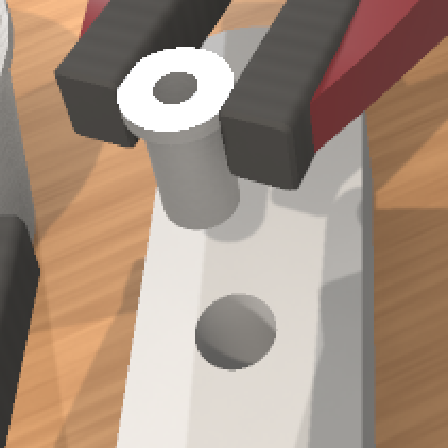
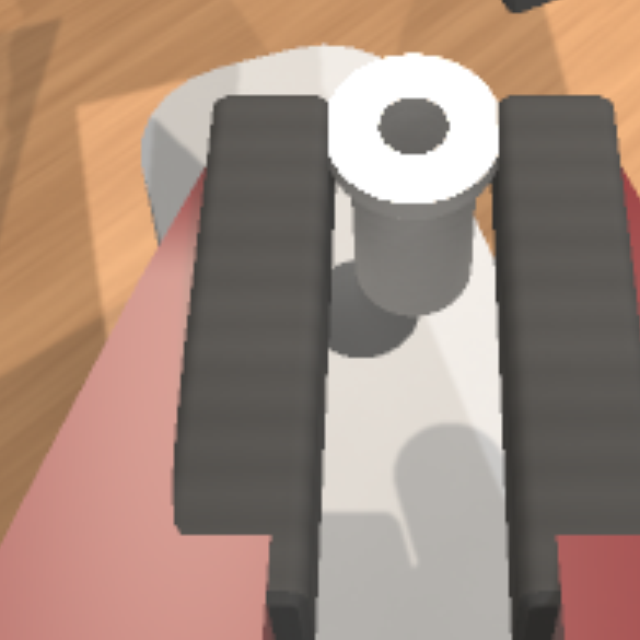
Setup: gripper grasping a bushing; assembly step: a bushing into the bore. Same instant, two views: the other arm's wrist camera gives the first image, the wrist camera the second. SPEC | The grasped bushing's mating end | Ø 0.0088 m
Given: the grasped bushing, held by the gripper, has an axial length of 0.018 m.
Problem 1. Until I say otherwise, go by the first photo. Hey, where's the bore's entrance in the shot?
(235, 331)
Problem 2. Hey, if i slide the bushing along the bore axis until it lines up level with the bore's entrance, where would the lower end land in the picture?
(225, 272)
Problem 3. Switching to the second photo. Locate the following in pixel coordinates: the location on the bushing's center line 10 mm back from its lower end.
(413, 190)
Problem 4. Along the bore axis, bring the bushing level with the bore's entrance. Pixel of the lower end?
(414, 379)
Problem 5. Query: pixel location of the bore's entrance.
(363, 307)
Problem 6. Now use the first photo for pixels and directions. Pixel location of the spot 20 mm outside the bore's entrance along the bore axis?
(205, 243)
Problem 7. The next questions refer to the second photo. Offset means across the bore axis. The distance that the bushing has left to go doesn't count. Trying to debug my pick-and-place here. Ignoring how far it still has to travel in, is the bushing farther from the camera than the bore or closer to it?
Closer
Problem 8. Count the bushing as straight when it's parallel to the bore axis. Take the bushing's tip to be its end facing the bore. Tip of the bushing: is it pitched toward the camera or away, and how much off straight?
Away, 5°
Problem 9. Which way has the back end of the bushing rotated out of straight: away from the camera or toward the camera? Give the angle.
Toward the camera, 5°
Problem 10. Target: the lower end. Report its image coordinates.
(413, 262)
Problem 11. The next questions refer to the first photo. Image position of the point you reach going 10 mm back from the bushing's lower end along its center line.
(187, 139)
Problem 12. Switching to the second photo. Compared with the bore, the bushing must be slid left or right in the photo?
Left
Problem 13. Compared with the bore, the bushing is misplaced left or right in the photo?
Right
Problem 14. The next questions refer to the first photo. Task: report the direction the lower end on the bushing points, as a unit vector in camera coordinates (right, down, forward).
[0.09, 0.71, 0.70]
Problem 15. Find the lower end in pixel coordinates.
(201, 198)
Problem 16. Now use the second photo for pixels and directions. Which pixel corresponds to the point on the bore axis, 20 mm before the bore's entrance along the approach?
(356, 160)
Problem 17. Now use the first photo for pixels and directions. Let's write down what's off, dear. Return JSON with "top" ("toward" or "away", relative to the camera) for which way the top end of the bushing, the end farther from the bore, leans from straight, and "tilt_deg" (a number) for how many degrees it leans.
{"top": "away", "tilt_deg": 4}
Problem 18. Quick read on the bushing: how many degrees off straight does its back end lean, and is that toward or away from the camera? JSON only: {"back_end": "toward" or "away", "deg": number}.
{"back_end": "away", "deg": 4}
